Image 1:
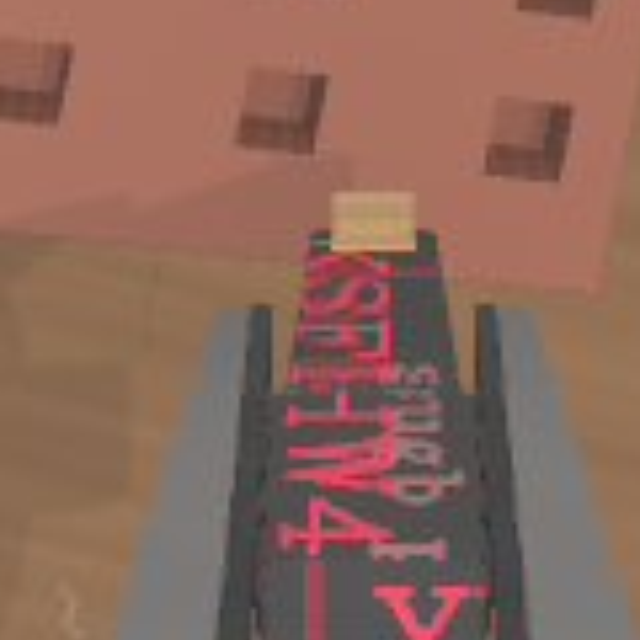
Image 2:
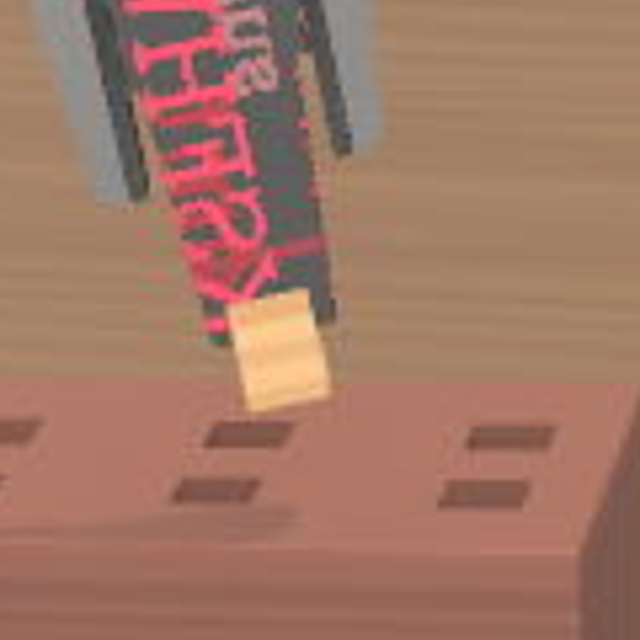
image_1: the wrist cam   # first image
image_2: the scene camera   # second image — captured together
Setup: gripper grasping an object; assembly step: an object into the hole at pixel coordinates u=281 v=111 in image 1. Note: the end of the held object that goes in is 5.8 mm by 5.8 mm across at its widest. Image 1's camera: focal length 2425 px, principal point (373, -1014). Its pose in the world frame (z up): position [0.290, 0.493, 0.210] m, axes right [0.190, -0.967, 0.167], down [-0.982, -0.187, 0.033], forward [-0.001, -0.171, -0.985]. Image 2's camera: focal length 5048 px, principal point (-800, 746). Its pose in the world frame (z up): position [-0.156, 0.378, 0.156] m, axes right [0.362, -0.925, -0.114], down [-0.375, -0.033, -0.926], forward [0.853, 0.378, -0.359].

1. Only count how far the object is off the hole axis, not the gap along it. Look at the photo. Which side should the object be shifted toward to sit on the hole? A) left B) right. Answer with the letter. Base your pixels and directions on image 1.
A
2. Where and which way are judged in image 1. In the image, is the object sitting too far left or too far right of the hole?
Right
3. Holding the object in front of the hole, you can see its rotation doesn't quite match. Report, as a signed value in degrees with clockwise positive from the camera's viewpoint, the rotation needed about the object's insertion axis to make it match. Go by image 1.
+11 degrees
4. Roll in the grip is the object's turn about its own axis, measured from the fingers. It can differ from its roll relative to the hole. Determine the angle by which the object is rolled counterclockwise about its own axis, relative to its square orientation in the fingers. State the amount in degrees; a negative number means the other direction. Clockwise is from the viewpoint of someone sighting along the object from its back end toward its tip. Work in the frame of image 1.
0
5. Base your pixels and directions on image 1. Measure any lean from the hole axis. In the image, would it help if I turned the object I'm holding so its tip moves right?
No
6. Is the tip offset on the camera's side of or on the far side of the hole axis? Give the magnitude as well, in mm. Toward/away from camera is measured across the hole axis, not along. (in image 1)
far side, 6 mm
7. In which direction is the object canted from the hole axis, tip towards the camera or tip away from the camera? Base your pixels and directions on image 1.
away
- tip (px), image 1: (373, 229)
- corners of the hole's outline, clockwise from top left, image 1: (249, 66), (328, 75), (313, 155), (233, 146)
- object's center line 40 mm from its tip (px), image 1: (373, 589)
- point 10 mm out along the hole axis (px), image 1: (299, 178)
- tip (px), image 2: (289, 394)
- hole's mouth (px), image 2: (216, 490)
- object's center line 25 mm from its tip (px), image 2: (217, 69)
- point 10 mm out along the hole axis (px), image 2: (210, 363)
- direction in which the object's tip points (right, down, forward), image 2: [0.27, 0.92, 0.29]
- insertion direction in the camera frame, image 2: [0.11, 0.93, 0.36]
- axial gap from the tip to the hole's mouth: 9 mm
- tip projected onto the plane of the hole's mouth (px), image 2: (294, 508)
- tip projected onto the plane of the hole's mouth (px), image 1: (354, 167)
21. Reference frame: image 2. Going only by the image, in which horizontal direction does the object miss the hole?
Rightward
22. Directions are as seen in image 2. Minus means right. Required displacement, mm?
6 mm
